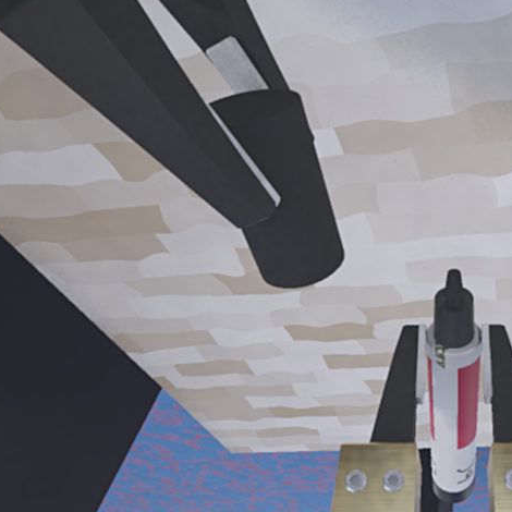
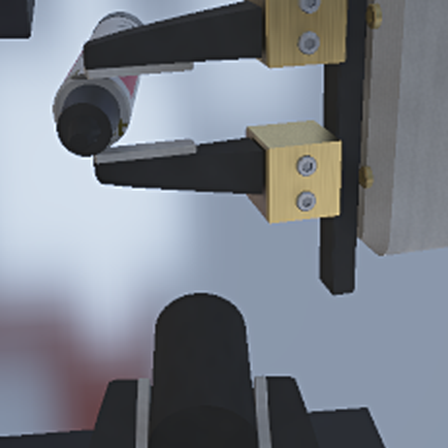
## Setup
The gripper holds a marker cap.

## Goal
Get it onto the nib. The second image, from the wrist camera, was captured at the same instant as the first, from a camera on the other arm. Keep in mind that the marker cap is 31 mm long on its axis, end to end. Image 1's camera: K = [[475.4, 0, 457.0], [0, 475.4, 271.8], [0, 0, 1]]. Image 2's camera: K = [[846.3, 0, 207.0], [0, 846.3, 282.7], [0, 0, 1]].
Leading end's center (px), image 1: [303, 262]
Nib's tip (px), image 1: [454, 272]
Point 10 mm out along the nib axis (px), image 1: [454, 240]
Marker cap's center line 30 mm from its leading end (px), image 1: [250, 113]
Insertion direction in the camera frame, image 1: [-0.01, 0.78, 0.62]
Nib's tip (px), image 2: [78, 143]
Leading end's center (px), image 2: [200, 330]
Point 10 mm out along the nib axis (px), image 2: [72, 159]
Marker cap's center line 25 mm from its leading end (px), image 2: [202, 421]
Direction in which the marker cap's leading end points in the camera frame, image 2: [-0.02, -0.51, 0.86]
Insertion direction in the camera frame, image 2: [-0.02, -0.44, 0.90]
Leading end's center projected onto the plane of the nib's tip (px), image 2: [199, 284]
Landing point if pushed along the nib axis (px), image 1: [320, 331]
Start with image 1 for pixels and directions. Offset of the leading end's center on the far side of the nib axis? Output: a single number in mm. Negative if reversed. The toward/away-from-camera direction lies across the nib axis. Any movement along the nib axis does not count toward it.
-15.9
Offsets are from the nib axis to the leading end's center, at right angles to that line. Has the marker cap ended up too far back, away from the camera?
No
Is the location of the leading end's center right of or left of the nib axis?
Left
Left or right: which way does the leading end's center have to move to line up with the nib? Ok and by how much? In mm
Right, 32.9 mm
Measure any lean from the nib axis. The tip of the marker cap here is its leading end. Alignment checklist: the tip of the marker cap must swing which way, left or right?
left
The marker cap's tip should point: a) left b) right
a
